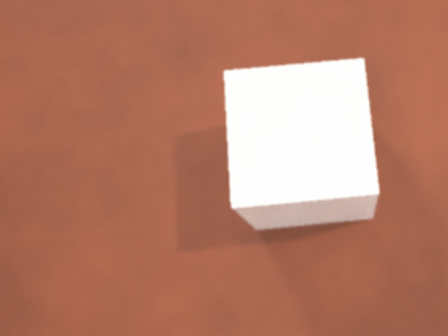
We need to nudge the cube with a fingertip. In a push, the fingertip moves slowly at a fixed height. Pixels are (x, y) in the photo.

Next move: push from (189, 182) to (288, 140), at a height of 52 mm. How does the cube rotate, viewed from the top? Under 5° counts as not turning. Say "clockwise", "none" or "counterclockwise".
none
